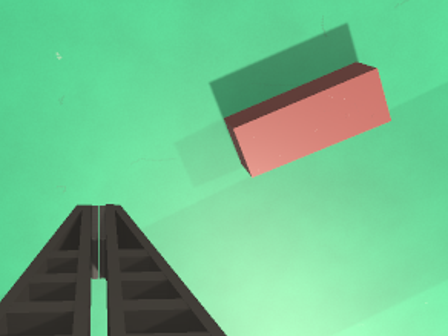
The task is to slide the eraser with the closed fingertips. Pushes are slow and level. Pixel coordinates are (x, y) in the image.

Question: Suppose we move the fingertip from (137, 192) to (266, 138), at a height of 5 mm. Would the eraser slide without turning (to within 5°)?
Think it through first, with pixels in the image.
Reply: In the image, it goes mostly right.
The center of mass is at (304, 119).
The push's line passes through the center of mass.
Pushing right, through the center of mass, slides it with almost no turn.
Answer: Yes.
